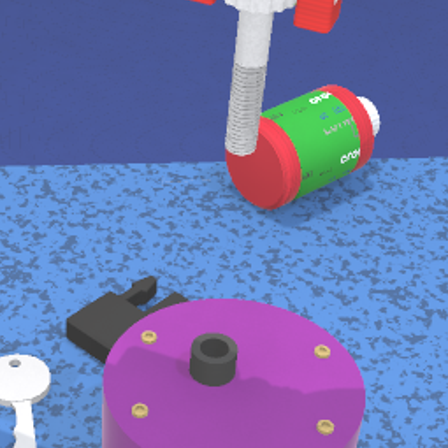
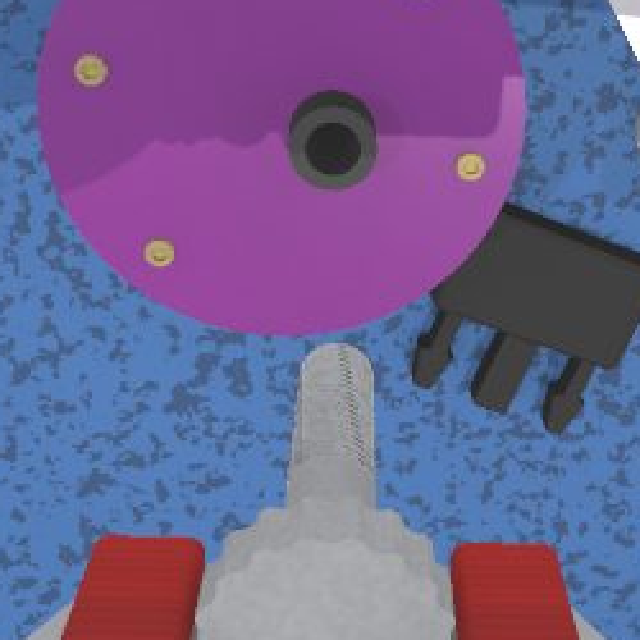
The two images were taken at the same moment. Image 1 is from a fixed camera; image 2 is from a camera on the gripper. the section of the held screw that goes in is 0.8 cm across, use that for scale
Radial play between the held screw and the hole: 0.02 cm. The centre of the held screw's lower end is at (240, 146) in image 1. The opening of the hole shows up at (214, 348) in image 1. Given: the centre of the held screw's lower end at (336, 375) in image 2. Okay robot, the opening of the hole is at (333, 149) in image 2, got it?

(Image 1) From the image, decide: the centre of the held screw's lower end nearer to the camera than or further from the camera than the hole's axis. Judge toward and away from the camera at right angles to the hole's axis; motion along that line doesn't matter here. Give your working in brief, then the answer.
Image 1: tip at (240, 146), hole at (214, 348)
Image 2: tip at (336, 375), hole at (333, 149)
Let g be the gap along the axis, d the offset away from image 1's camera, and s the offset to the right in image 1
s ≈ 1.5 mm
In image 1 it looks 51.0 mm out along the axis: 0.75 g + 0.67 d = 51.0
In image 2 it looks 23.9 mm out along the axis: 0.31 g + 0.93 d + 0.21 s = 23.9
Solving: g = 64.6 mm, d = 3.8 mm
Answer: Further
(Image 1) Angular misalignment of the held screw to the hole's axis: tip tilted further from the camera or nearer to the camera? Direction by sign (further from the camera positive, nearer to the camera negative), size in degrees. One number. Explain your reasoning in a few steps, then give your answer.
If it were straight, the held screw would be seen about 58° from end-on
It's seen about 53° from end-on
Its rear end leans 58 - 53 = 5° nearer to the camera, so its tip points further from the camera
Answer: 5
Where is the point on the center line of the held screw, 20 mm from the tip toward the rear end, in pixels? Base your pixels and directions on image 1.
(248, 78)
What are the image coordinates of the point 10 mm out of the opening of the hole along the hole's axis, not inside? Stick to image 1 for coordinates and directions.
(217, 321)
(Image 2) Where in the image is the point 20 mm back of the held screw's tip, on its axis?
(332, 463)
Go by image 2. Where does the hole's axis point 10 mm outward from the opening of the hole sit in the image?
(334, 171)
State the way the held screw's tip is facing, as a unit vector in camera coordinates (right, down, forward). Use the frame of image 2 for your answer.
[-0.07, -0.30, 0.95]
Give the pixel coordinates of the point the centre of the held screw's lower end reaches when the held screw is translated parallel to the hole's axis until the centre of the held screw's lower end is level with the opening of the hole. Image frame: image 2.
(329, 172)
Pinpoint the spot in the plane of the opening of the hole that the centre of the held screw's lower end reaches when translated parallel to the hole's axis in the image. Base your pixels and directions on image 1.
(220, 340)
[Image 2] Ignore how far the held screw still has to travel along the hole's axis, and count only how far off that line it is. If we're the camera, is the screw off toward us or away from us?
away from us
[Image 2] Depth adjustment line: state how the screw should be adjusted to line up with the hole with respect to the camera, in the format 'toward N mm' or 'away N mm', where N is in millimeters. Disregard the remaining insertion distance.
toward 3.7 mm
